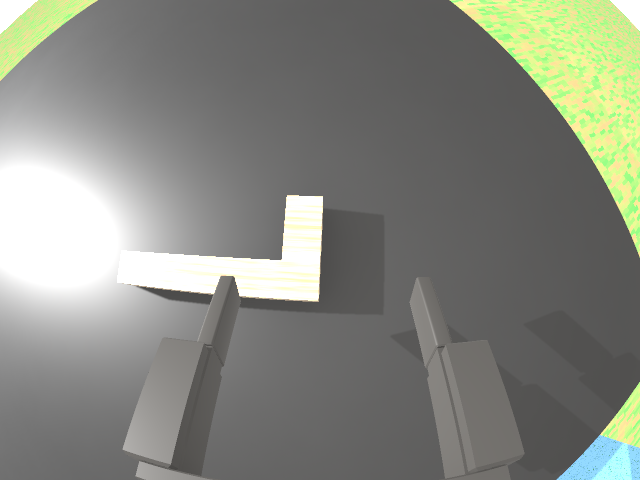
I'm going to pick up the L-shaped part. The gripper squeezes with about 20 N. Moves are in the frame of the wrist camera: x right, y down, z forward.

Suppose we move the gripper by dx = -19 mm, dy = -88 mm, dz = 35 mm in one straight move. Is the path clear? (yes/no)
yes

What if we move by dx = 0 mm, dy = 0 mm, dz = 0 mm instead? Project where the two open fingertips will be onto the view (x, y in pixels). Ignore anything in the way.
(238, 289) and (412, 290)

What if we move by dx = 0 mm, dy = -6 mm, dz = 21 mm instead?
(248, 271) and (400, 272)

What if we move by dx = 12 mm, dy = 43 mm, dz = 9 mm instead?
(271, 370) and (425, 368)
